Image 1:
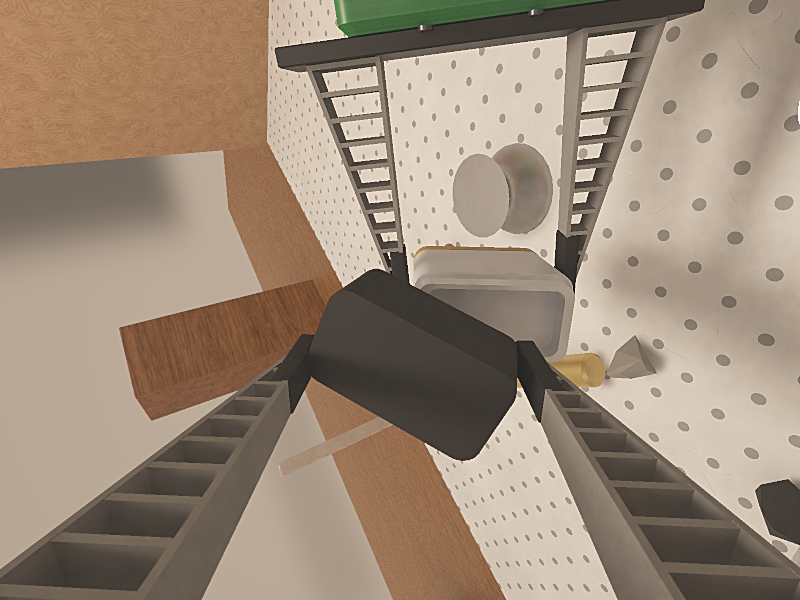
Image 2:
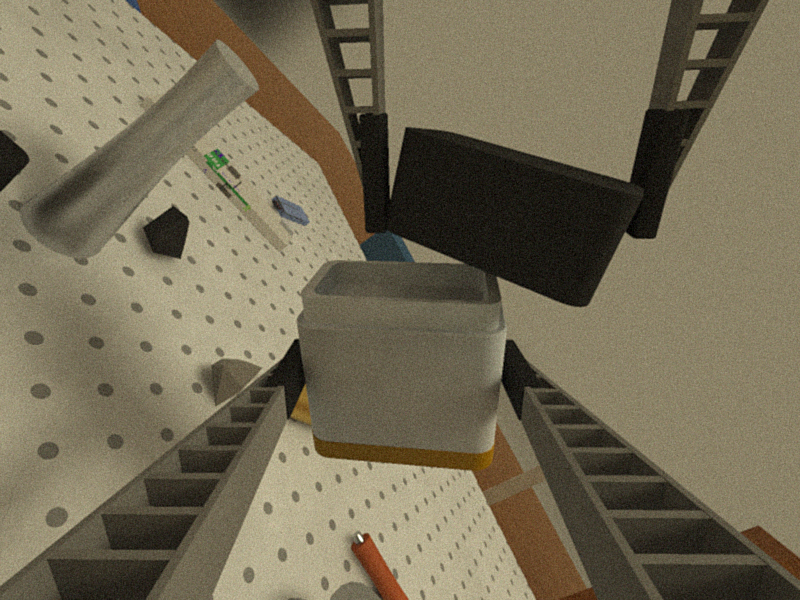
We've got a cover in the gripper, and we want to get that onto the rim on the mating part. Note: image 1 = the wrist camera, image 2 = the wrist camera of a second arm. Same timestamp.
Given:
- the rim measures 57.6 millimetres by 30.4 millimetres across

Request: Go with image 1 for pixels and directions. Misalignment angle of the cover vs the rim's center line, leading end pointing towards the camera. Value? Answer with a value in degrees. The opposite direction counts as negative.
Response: -4
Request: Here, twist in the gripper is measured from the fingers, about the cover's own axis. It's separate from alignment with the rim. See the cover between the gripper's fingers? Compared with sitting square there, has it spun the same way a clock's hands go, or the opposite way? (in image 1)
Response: It has spun the same way as a clock's hands, by 23°.
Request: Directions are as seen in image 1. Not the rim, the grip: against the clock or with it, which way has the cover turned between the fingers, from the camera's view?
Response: with
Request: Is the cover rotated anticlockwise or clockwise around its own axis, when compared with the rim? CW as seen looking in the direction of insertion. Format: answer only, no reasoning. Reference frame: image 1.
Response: clockwise
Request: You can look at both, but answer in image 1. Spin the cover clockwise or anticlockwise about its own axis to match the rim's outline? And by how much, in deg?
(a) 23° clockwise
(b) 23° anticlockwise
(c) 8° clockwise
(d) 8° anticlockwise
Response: b
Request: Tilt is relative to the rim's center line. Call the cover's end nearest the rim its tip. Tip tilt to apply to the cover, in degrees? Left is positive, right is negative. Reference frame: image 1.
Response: +13°
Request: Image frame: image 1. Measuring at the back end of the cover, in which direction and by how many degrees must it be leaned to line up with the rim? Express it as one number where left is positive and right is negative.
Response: -13°
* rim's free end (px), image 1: (493, 323)
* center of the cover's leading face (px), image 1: (424, 341)
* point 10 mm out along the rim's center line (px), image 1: (498, 334)
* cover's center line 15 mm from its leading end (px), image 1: (414, 358)
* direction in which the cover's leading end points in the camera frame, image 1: [0.28, -0.30, 0.91]
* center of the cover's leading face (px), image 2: (490, 252)
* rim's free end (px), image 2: (403, 279)
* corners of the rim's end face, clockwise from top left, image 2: (326, 259), (493, 264), (503, 305), (296, 296)
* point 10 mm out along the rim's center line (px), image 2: (402, 248)
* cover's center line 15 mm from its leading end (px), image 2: (506, 204)
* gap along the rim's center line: 0.0078 m
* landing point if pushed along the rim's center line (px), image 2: (488, 276)
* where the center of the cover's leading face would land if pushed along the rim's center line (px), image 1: (424, 332)
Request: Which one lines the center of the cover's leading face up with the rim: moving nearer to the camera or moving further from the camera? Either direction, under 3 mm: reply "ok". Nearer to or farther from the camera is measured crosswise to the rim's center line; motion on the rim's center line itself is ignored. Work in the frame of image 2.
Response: nearer
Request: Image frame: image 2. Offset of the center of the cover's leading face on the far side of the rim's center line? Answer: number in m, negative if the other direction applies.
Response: 0.0042
